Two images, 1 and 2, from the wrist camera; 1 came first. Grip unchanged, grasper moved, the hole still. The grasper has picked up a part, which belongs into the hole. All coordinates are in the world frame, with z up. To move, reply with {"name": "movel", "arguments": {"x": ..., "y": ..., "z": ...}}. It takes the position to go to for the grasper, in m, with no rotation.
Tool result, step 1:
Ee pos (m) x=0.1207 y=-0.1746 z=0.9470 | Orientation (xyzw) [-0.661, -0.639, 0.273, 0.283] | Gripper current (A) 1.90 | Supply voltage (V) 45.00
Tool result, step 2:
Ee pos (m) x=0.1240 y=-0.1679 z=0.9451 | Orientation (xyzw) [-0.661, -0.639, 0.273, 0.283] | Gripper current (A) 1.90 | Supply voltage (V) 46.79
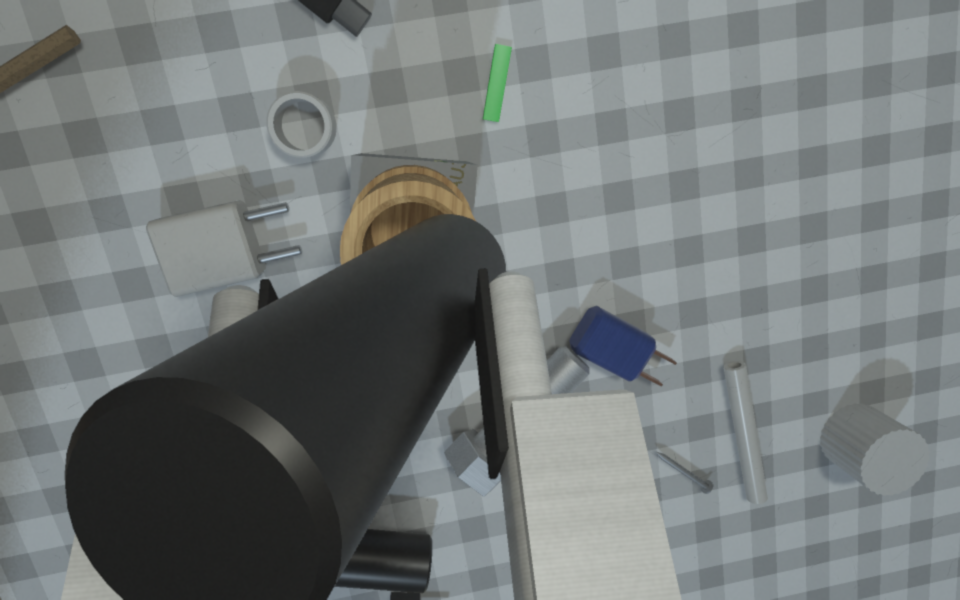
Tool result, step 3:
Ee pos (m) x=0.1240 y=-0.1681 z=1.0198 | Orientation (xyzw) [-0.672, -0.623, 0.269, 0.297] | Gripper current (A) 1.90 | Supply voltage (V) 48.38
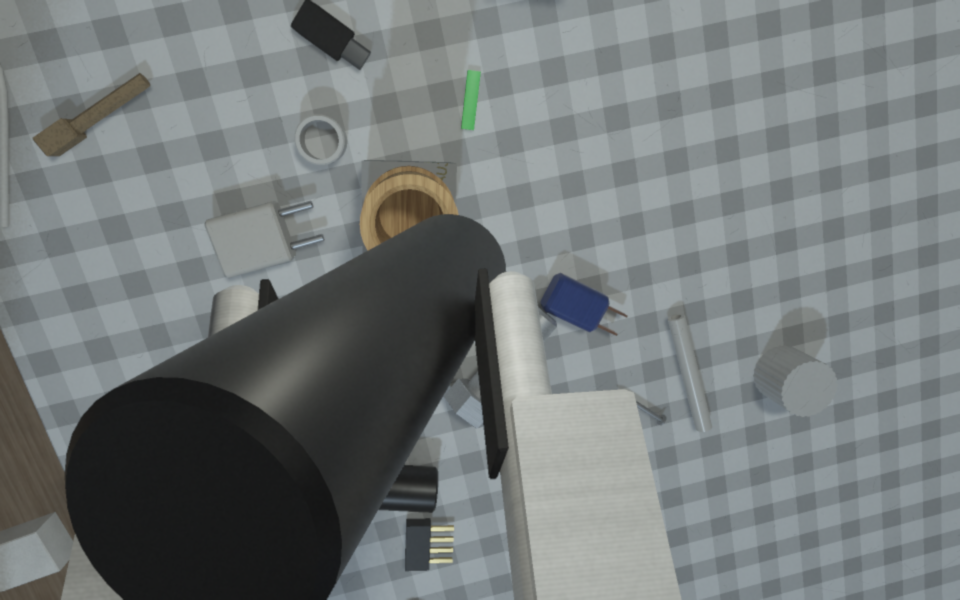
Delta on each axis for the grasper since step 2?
x=0.0000 y=-0.0002 z=0.0747
